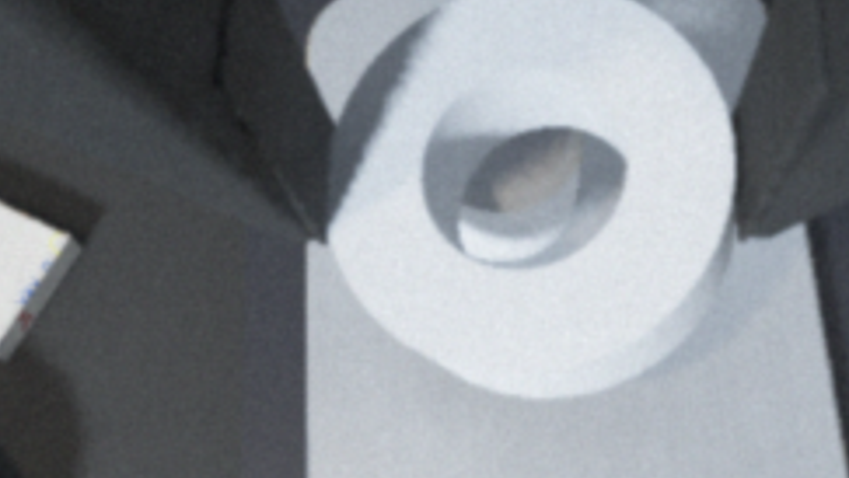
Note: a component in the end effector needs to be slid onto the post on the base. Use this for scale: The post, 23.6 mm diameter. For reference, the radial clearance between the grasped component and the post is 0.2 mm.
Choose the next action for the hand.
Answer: Tilt the component's upper end 12° right and 4° to the far side, pivoting on its leading end. Move the component 7 mm left and 15 mm to the far side. Then slide it straight on.
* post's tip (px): (499, 128)
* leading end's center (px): (550, 212)
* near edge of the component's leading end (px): (553, 397)
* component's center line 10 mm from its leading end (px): (536, 189)
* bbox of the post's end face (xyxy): [429, 66, 569, 193]
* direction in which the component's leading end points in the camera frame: [0.18, 0.30, 0.94]
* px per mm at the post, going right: 7.2
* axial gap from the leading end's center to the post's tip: 8 mm
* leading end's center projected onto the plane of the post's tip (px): (549, 232)
